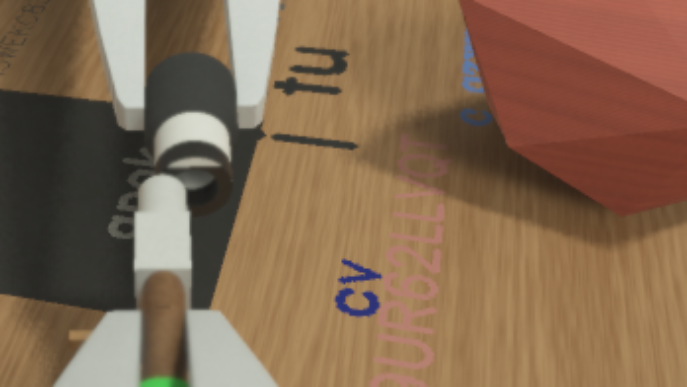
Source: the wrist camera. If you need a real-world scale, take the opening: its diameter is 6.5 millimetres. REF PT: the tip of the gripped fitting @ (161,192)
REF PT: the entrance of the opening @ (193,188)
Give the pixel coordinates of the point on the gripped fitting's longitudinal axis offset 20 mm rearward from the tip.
(163,300)
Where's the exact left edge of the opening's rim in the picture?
(169,189)
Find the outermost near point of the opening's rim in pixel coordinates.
(193,169)
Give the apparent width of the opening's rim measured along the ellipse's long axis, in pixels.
49
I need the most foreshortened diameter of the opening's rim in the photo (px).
37
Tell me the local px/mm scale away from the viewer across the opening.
5.7
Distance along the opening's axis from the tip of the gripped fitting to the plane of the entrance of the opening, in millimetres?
0.7 mm
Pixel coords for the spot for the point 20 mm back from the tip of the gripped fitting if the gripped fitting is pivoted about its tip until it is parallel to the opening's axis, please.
(163,300)
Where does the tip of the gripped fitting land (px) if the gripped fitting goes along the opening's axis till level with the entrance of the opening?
(161,188)
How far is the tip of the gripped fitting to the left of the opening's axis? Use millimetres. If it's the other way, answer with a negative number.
4.3
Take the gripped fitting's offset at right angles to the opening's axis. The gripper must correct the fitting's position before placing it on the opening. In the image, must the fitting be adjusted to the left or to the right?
To the right
